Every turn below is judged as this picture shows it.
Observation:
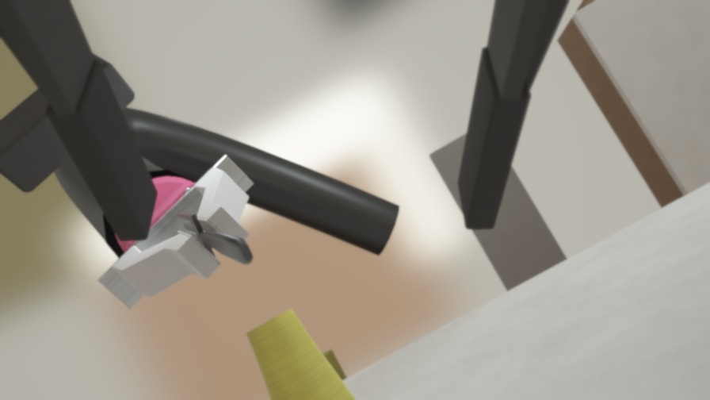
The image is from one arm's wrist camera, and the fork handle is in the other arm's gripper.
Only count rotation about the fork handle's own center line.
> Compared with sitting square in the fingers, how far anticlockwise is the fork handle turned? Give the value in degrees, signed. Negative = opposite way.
-21
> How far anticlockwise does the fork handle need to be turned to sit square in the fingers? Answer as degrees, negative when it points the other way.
+21
